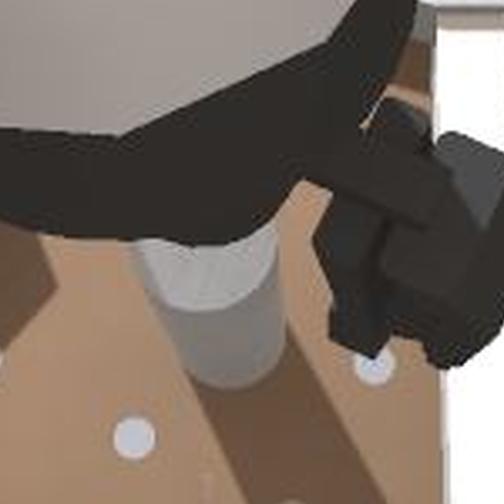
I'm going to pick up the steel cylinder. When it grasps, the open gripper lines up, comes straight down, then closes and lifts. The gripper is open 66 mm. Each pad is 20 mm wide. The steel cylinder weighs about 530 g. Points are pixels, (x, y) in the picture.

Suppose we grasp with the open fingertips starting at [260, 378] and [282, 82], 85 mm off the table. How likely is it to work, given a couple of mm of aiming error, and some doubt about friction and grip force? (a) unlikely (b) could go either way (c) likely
b
